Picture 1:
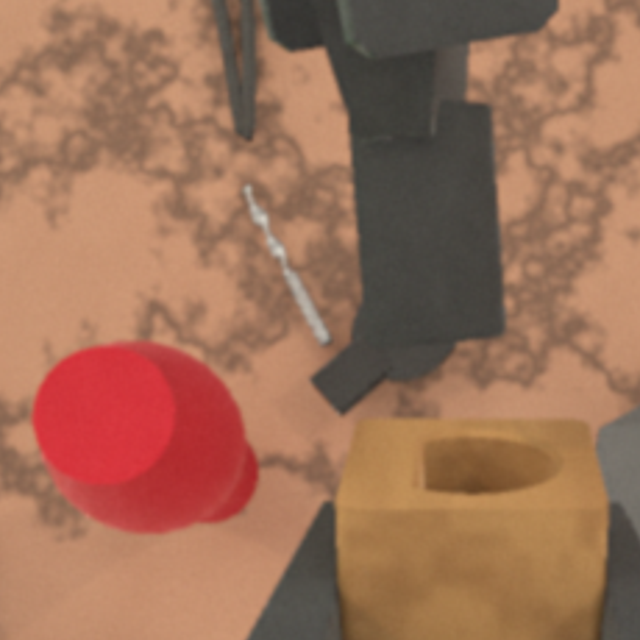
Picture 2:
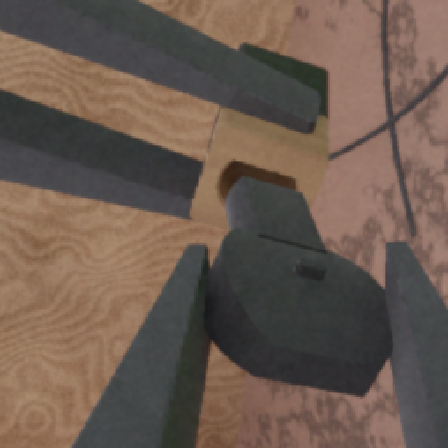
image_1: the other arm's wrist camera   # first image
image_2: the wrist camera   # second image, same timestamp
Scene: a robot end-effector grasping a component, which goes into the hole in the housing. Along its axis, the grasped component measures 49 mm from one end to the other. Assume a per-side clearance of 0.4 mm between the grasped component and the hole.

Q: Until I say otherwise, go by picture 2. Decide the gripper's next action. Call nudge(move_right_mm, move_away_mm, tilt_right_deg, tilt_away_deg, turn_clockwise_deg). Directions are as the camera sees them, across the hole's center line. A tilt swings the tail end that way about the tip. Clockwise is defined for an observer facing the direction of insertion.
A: nudge(-1.6, 4.3, -13, 2, -5)
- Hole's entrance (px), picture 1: (472, 459)
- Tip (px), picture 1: (424, 340)
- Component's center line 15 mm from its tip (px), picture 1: (412, 181)
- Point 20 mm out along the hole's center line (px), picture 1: (473, 258)
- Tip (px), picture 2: (264, 202)
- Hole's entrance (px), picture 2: (258, 189)
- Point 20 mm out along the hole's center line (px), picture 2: (250, 242)
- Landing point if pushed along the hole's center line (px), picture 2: (268, 173)
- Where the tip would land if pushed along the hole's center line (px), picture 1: (425, 456)
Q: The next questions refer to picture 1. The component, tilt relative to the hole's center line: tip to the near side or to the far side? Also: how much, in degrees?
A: 13° to the near side
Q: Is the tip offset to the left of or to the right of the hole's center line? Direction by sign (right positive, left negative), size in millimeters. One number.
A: -4.6
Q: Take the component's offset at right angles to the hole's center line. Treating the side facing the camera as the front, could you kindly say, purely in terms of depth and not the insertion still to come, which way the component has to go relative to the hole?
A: Toward the front
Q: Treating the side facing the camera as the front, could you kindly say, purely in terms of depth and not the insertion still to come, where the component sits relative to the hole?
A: Behind it
